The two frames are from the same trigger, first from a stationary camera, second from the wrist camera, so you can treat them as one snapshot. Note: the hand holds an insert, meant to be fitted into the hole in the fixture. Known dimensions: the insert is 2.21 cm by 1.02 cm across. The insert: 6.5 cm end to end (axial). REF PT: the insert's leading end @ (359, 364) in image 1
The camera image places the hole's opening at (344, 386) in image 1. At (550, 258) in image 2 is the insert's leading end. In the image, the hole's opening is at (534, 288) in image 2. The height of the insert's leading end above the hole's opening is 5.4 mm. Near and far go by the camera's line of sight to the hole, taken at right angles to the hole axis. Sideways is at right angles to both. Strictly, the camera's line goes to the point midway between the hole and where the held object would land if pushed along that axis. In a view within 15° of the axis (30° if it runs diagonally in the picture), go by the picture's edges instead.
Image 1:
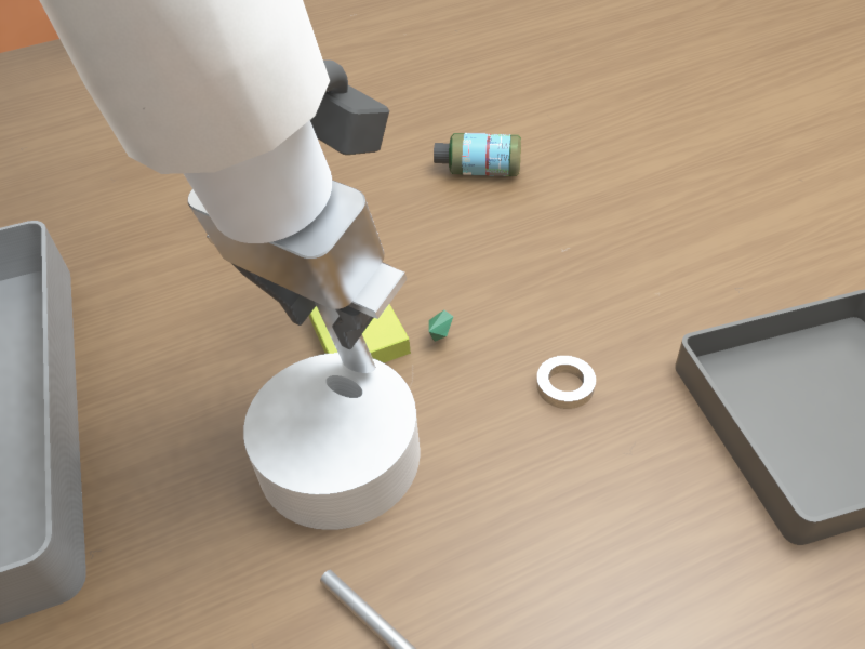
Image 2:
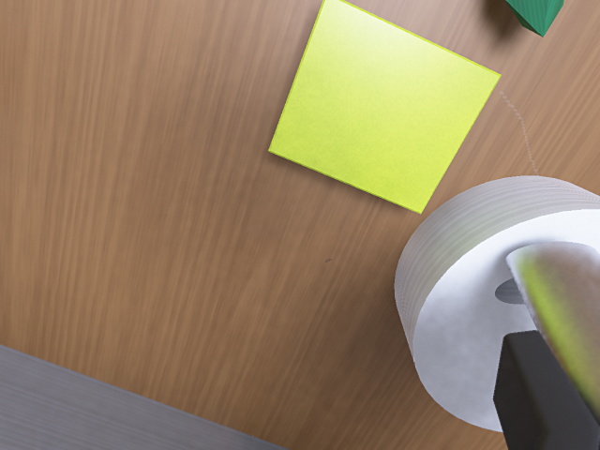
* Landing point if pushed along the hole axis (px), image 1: (360, 370)

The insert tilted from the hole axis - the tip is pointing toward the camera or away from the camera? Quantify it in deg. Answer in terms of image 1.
5.3 deg toward

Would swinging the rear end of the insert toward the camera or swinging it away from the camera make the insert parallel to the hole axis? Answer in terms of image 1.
Toward

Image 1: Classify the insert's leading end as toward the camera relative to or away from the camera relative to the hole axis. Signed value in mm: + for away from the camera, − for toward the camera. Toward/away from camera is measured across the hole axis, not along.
+8.6

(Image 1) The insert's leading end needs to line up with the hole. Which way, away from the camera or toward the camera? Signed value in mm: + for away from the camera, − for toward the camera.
-8.6

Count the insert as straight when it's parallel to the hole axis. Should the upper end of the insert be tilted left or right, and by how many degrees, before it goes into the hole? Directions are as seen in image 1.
Right, 9.7 degrees
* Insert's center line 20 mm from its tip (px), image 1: (347, 338)
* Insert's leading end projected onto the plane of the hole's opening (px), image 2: (539, 249)
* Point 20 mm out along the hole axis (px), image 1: (338, 361)

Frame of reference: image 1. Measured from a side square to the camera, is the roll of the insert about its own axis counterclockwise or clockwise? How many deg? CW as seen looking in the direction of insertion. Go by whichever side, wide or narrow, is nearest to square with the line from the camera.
35.4 deg counterclockwise
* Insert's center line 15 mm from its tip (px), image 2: (573, 292)
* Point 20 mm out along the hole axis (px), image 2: (578, 332)

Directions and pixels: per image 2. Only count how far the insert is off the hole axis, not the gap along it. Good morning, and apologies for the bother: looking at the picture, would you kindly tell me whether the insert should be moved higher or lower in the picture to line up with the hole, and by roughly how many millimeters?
Lower, by 8.8 mm

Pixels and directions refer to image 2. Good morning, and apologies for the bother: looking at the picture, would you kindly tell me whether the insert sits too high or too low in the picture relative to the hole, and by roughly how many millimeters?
Too high, by 8.8 mm
